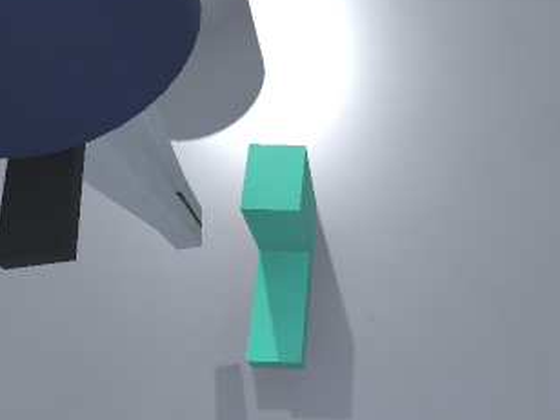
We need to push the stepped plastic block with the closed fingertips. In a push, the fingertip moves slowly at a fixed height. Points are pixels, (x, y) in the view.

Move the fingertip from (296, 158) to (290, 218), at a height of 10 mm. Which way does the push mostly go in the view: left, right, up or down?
down

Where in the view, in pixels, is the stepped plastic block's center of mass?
(282, 238)

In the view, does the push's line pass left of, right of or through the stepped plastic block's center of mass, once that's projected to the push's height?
Through it

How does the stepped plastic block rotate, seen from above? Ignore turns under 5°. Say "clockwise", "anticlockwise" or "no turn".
no turn
